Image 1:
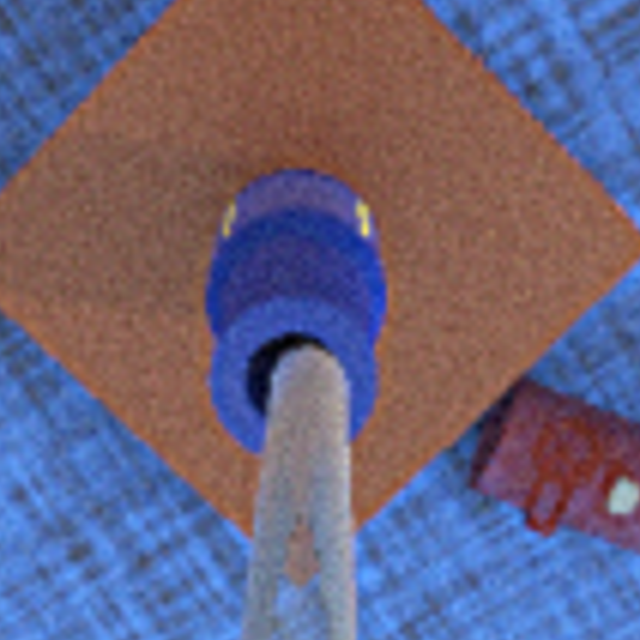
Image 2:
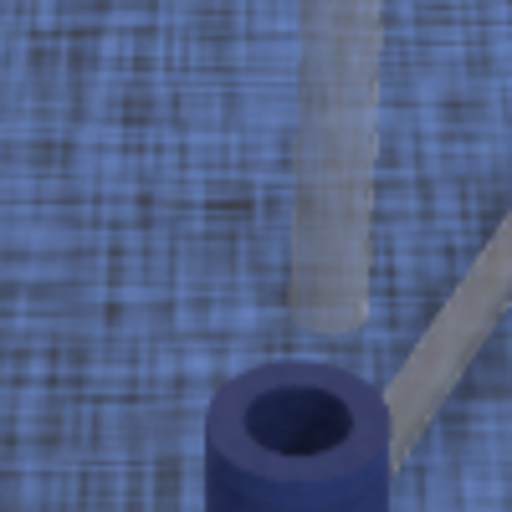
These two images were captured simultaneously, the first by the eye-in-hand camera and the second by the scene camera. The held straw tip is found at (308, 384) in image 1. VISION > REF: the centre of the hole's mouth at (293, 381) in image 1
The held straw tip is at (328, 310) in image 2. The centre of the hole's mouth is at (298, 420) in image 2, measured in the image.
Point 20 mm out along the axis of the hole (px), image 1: (292, 436)
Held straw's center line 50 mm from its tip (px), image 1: (303, 525)
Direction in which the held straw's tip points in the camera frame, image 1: [0.04, -0.32, 0.95]
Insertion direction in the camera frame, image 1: [0.03, -0.36, 0.93]
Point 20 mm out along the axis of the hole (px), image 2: (300, 238)
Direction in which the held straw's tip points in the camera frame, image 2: [-0.01, 0.86, 0.51]
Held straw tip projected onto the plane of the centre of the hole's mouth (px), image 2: (326, 410)
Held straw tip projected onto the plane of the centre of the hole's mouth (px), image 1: (308, 356)
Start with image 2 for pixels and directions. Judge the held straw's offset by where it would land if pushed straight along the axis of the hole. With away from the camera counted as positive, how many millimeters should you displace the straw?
-1.3 mm
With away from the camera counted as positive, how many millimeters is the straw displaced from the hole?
1.3 mm
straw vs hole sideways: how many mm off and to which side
2.5 mm, right
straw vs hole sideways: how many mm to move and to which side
2.5 mm, left
